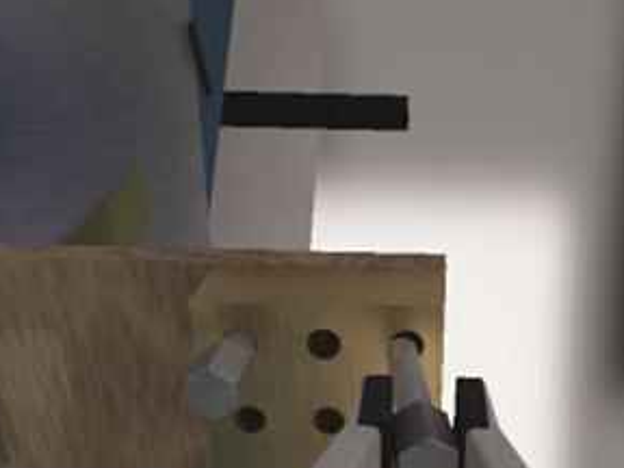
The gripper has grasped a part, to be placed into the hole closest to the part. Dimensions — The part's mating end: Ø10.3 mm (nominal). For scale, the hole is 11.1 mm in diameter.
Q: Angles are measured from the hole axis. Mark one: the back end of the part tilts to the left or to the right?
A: right
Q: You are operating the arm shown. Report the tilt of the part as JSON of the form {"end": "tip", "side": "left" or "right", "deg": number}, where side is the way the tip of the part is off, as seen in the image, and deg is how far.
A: {"end": "tip", "side": "left", "deg": 8}
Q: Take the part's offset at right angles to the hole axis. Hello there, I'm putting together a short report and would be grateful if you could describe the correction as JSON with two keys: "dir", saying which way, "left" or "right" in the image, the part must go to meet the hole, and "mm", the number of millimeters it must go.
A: {"dir": "right", "mm": 1.9}
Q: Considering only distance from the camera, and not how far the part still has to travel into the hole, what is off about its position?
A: It is too far from the camera
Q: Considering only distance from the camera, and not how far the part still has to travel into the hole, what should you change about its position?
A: Move it closer to the camera
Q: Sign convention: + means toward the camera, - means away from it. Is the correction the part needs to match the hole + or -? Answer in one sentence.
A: The correction is +.
